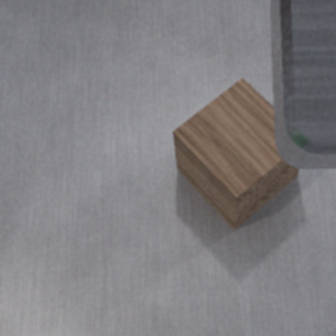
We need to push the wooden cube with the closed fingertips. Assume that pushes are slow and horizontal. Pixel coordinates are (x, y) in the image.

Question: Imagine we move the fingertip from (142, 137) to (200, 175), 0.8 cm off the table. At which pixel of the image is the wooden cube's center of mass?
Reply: (238, 155)

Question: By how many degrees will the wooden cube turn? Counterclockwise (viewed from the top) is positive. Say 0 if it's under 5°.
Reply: 29
